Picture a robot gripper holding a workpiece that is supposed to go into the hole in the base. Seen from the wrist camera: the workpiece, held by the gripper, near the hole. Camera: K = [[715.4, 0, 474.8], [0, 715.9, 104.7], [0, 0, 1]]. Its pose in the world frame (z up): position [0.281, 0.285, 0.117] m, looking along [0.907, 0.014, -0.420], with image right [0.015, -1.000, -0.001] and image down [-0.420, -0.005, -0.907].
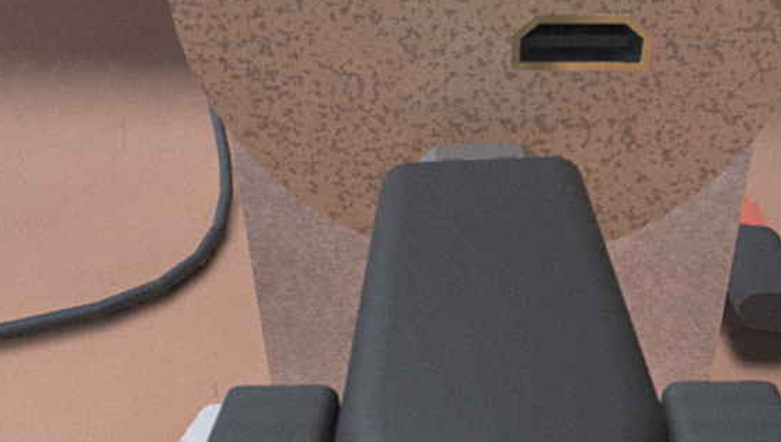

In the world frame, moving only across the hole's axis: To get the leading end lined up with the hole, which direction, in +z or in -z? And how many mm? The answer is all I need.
+z, 12.2 mm

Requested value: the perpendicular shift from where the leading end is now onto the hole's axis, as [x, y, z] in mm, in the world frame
[0.0, -12.0, 12.2]

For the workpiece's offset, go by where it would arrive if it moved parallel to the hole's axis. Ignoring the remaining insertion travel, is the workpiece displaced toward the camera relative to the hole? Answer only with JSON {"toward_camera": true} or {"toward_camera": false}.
{"toward_camera": false}

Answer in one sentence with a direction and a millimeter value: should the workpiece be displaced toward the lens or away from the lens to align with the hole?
It should be displaced 10.3 mm toward the lens.

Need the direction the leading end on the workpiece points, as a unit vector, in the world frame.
[1.00, 0.05, -0.02]

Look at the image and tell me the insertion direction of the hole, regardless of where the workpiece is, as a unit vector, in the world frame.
[1.00, 0.00, 0.00]

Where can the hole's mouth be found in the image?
(581, 42)

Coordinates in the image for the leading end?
(478, 160)

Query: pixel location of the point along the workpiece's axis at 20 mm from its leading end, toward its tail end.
(486, 263)

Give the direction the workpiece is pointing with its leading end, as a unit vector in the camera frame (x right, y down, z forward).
[-0.03, -0.40, 0.92]

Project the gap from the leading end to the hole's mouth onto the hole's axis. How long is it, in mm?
6.4 mm

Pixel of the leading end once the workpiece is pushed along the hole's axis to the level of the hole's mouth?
(479, 135)

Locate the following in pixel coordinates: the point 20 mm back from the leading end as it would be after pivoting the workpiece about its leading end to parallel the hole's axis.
(476, 267)
